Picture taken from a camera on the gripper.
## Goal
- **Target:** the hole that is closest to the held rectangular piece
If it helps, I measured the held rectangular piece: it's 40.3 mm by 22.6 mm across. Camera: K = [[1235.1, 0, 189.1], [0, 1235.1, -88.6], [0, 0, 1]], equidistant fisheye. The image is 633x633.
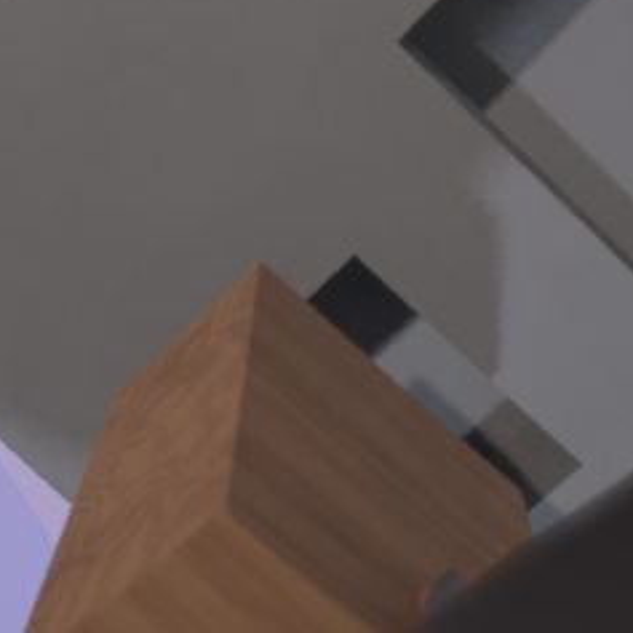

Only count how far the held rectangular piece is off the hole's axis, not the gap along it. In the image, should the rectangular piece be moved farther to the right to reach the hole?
Yes

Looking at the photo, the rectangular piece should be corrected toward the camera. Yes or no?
No

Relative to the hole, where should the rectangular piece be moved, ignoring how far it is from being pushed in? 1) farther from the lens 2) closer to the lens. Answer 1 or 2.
1

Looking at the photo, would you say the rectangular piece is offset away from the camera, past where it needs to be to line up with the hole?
No

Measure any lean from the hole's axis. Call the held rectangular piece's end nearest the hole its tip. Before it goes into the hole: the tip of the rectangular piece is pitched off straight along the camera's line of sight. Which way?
Toward the lens

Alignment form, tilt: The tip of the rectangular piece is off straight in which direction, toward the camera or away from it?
The tip is off straight by 2° toward the camera.

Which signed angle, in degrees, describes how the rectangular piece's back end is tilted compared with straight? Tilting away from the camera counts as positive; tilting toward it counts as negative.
+2°
